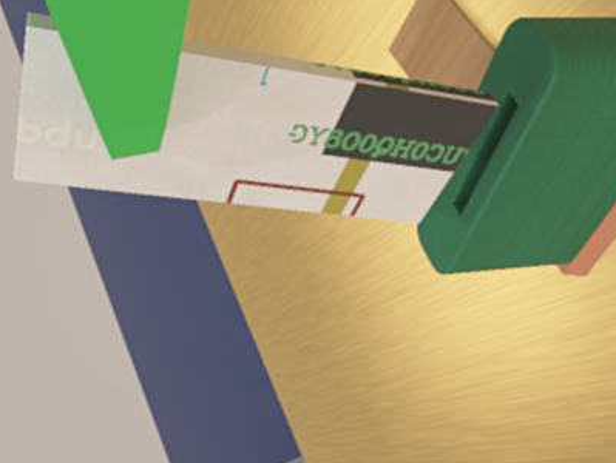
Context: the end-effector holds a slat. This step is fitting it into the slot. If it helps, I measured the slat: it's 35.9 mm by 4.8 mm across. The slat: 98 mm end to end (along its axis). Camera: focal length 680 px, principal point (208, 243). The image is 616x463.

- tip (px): (452, 162)
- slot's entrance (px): (482, 157)
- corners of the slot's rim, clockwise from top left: (507, 91), (517, 104), (459, 215), (451, 202)
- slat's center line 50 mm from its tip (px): (251, 134)
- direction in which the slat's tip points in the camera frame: [0.96, 0.08, 0.28]
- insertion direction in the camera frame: [0.98, -0.07, 0.20]
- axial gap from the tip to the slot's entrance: 14.8 mm
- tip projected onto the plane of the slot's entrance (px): (508, 159)
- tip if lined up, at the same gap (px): (428, 160)
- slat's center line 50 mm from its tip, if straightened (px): (246, 173)

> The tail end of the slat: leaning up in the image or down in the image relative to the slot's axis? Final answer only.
up

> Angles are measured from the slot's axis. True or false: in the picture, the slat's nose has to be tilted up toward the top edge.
True

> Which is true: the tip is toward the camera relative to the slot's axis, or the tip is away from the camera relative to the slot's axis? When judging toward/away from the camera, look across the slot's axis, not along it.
toward

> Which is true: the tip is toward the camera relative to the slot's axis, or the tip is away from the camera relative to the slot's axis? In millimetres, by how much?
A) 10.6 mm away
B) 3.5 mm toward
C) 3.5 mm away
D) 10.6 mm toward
D

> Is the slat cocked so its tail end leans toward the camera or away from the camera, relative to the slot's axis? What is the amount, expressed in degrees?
toward, 4 deg
